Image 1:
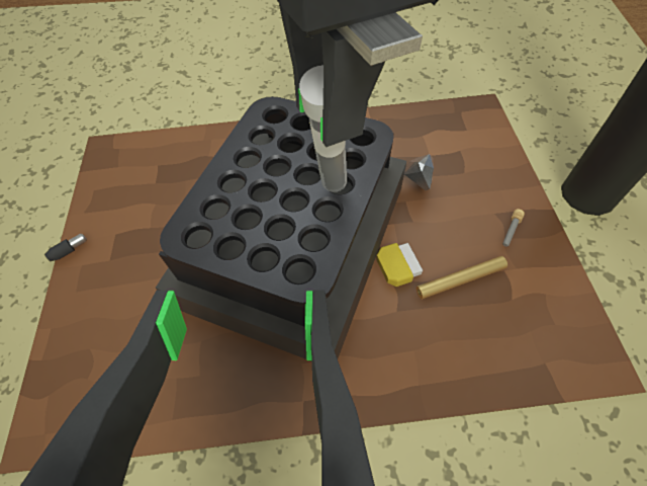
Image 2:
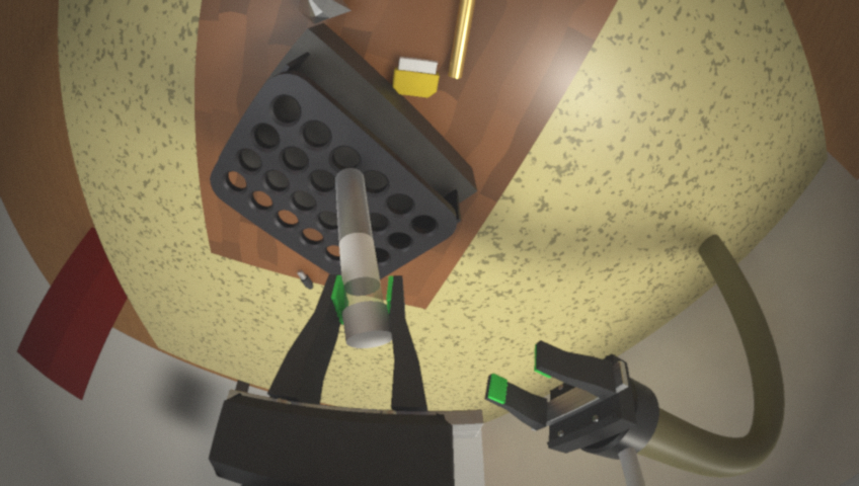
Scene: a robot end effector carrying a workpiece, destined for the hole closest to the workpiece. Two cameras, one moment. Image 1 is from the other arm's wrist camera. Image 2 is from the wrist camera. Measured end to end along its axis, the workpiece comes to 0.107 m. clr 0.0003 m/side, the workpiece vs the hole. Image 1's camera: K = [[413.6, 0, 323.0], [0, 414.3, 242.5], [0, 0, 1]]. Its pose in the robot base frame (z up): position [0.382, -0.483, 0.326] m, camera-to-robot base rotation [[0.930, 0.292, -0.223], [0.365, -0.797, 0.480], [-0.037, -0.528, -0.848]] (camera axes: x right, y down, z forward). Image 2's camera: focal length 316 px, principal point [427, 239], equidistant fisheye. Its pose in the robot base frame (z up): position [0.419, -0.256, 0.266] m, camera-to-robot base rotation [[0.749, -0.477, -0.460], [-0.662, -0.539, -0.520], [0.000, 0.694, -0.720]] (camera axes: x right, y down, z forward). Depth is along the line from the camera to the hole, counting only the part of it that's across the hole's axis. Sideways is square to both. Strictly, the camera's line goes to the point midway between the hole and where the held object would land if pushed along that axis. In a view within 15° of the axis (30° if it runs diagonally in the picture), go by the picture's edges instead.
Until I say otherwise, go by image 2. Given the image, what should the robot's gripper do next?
Tilt the workpiece's back end 16 degrees left and 2 degrees closer to the camera, pivoting on its tip. Move the workpiece 0.0070 m left and 0.0044 m closer to the camera. Then slide it straight in.
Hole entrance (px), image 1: [340, 182]
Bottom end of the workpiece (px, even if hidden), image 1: [334, 180]
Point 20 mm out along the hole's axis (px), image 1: [340, 164]
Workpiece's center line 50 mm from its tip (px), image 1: [330, 146]
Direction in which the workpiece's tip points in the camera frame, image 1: [0.07, 0.27, 0.96]
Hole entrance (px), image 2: [344, 160]
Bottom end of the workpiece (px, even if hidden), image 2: [349, 178]
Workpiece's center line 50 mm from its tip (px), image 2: [355, 239]
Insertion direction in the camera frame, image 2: [0.00, -0.69, 0.72]
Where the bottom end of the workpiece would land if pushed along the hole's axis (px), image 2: [352, 169]
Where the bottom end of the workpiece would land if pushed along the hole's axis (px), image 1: [334, 190]
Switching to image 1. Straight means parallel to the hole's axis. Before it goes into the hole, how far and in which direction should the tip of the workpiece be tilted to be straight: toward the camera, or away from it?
16° toward the camera
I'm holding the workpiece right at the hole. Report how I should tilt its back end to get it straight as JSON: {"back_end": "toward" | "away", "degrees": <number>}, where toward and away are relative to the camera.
{"back_end": "away", "degrees": 16}
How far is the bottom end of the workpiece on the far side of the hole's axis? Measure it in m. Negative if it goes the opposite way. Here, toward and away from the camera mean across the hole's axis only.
-0.0071
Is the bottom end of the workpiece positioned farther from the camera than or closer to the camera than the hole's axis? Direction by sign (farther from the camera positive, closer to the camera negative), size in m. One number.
-0.0071
